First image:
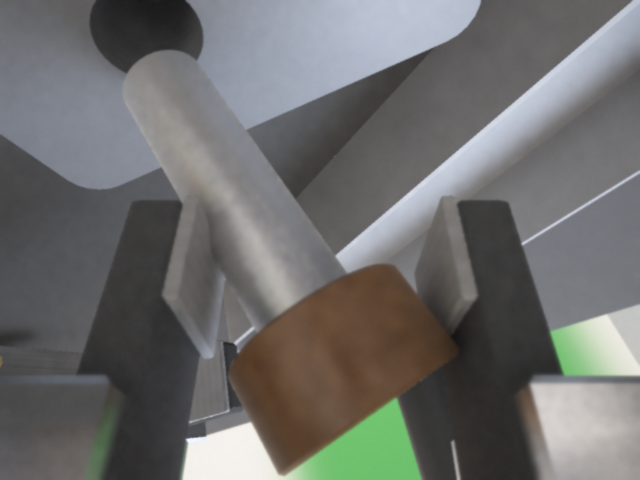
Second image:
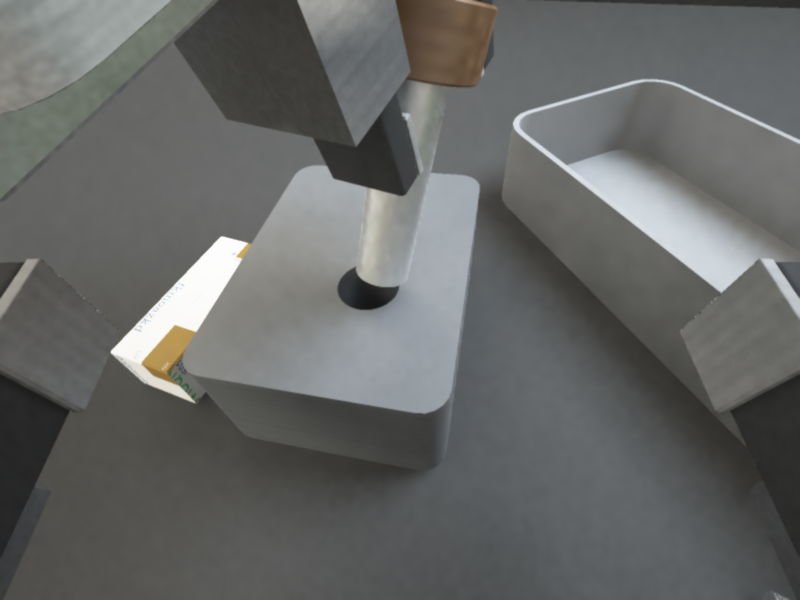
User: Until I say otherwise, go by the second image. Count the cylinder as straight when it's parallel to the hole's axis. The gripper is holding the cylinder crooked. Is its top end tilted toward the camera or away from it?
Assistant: away

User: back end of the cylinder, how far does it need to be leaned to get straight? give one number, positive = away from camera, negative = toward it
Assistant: -11.9°

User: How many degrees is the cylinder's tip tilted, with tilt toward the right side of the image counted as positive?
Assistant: -14.8°

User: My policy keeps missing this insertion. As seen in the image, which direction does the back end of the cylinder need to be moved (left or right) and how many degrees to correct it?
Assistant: Left, 14.8 degrees

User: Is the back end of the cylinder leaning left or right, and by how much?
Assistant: Right, 14.8°

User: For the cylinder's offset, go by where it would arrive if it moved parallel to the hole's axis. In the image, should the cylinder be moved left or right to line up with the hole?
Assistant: Left

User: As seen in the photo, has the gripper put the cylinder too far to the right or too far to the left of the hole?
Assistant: It has put it too far to the right.

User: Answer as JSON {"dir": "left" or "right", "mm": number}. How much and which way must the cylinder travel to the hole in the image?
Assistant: {"dir": "left", "mm": 4.5}

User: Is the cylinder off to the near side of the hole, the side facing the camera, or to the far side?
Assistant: near

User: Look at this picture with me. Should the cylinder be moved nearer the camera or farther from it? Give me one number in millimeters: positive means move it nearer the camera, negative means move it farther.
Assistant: -2.6 mm

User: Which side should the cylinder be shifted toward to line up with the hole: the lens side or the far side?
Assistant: the far side
